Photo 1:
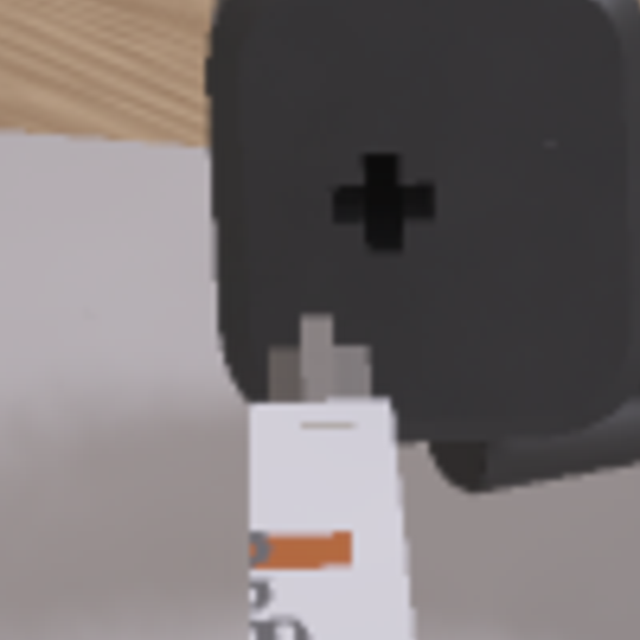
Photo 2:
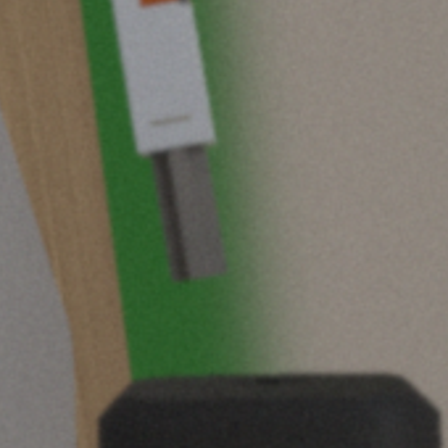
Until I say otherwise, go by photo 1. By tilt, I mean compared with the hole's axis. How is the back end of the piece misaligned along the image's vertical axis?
Tilted down

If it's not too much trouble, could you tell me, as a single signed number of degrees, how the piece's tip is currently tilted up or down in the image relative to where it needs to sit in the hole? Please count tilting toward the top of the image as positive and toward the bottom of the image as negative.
+8°

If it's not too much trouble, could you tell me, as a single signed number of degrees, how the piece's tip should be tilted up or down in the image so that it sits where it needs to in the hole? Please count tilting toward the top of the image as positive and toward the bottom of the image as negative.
-8°

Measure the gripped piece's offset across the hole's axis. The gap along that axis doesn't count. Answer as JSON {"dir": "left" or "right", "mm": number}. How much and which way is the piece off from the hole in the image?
{"dir": "left", "mm": 4.4}

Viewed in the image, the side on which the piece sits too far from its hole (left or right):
Left

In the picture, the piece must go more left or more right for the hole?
More right

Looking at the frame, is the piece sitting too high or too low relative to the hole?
Too low

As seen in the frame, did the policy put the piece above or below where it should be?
Below

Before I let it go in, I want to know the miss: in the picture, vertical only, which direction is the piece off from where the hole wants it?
Down
